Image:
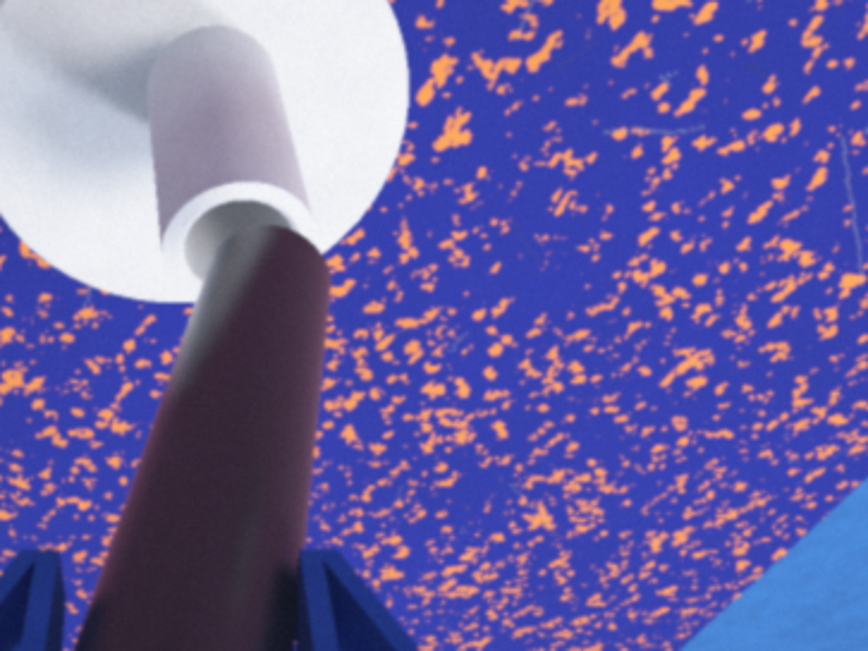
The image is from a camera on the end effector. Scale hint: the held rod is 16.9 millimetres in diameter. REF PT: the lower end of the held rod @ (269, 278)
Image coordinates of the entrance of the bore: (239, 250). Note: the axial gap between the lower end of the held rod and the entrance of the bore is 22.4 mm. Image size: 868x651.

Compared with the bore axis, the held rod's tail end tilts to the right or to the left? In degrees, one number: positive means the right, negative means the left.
-10

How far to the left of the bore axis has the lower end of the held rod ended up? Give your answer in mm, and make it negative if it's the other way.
-3.6

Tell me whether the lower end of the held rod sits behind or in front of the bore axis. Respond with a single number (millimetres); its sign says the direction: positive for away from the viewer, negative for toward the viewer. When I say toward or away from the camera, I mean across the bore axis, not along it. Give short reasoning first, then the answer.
Tip at (269, 278), bore at (239, 250)
Gap along the axis ≈ 22.4 mm
Pushed straight in, it lands at (250, 182)
Its miss has a component of 63.8 px toward the viewer
Scale that way ≈ 5.3 px/mm
Offset = 63.8 / 5.3 = 12.0 mm
So: -12.0

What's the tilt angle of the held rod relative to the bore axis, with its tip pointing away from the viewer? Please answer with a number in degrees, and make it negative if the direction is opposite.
+17

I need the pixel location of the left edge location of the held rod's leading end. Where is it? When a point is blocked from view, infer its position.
(223, 285)

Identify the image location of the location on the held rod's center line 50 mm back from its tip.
(220, 497)
